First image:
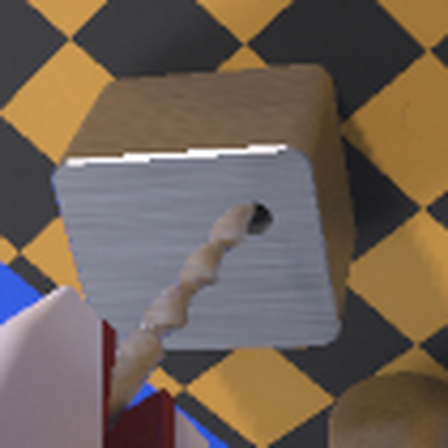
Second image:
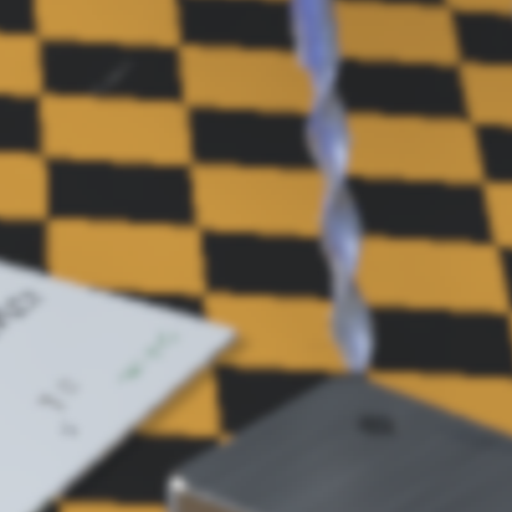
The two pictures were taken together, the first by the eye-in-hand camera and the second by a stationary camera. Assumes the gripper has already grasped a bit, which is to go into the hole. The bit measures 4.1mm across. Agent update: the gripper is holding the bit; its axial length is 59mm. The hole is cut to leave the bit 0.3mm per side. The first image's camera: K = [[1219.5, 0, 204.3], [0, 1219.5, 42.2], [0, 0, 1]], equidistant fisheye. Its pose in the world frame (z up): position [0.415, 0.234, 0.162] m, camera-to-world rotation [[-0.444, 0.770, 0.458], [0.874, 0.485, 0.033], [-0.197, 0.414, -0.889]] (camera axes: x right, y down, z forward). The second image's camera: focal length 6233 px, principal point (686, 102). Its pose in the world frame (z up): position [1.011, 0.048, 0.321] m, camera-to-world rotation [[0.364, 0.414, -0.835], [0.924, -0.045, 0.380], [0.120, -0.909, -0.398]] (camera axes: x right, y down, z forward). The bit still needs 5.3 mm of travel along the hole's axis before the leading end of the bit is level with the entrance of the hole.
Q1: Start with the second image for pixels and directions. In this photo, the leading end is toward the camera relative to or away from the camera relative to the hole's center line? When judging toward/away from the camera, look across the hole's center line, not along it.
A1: away
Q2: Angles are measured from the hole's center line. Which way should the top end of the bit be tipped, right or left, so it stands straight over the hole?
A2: It should be tipped right.
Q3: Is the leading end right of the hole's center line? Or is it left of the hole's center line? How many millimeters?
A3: left, 3 mm
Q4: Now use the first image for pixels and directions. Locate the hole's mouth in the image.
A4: (253, 218)
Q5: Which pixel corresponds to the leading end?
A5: (243, 216)
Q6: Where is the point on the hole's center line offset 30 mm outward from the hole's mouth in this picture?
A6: (204, 378)
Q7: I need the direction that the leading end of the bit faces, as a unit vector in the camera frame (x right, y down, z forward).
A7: [0.31, -0.25, 0.92]
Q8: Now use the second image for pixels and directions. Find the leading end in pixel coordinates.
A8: (355, 364)
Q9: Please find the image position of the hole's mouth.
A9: (378, 425)
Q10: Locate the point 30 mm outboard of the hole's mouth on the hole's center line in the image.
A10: (409, 152)
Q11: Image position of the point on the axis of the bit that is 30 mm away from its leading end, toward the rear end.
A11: (322, 86)
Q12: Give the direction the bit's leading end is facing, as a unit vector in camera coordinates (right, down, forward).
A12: [0.08, 0.92, 0.38]
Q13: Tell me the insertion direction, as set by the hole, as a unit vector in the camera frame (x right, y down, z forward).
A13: [-0.12, 0.91, 0.40]
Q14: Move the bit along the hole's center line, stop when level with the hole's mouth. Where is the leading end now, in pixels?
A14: (349, 412)
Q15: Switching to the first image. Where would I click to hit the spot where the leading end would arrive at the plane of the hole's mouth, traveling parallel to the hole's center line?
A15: (251, 192)
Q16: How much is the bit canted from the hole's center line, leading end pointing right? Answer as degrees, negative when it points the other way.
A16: 9
